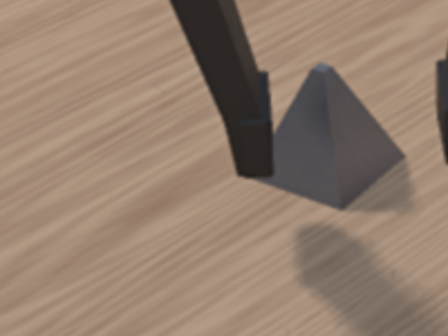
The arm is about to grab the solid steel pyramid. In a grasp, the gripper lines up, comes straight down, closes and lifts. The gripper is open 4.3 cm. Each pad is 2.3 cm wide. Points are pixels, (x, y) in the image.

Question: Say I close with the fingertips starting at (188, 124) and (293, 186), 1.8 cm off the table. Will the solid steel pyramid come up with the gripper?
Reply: No
